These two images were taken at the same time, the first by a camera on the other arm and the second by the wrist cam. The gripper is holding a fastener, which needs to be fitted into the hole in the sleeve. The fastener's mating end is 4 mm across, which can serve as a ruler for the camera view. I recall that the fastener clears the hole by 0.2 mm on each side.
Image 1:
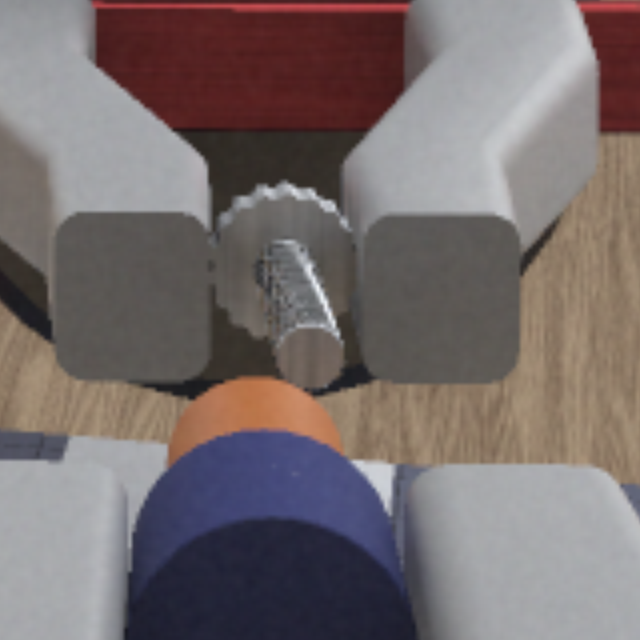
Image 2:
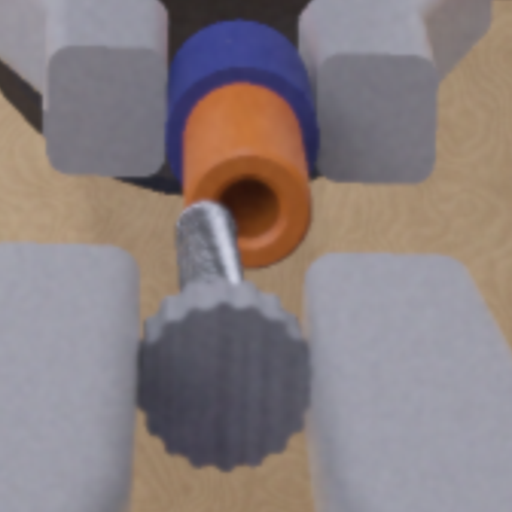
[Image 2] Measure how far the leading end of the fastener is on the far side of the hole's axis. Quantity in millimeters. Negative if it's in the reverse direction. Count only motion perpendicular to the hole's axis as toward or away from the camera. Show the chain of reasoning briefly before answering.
Image 2: tip at (205, 230), hole at (248, 211)
Image 1: tip at (309, 357), hole at (255, 461)
Let g be the gap along the axis, d the offset away from image 2's camera, and s the offset to the right in image 2
s ≈ -3.0 mm
In image 2 it looks 1.0 mm out along the axis: 0.34 g + 0.94 d + 0.03 s = 1.0
In image 1 it looks 5.4 mm out along the axis: 0.27 g - 0.95 d + 0.16 s = 5.4
Solving: g = 11.4 mm, d = -3.0 mm
Answer: -3.0
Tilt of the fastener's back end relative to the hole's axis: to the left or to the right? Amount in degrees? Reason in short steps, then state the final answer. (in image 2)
Tip at (205, 230)
20 mm back along its center line: (219, 348)
If it were straight, that would be at (208, 356)
The difference has a component of 11.7 px to the right
At about 18.0 px/mm, that's 11.7 / 18.0 = 0.6 mm
Its back end leans asin(0.6 / 20) = 2° that way, so its tip points to the left
Answer: right, 2 degrees
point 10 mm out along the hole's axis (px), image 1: (251, 412)
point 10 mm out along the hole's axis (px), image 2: (253, 263)
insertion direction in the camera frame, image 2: [0.04, -0.19, 0.98]
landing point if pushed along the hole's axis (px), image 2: (203, 172)
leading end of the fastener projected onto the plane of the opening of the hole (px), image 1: (319, 409)
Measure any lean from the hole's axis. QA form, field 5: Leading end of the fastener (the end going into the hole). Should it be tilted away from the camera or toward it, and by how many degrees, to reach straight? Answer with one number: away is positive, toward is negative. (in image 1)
-2°
